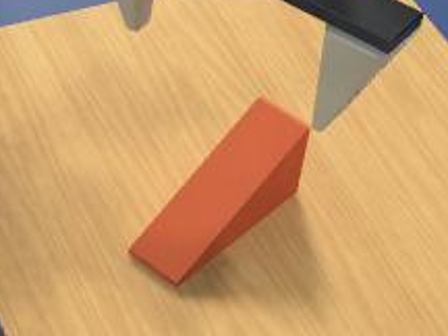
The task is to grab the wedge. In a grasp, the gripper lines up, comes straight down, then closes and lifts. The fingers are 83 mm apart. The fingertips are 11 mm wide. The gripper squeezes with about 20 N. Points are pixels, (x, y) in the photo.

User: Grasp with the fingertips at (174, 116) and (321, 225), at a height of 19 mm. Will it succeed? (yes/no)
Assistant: yes
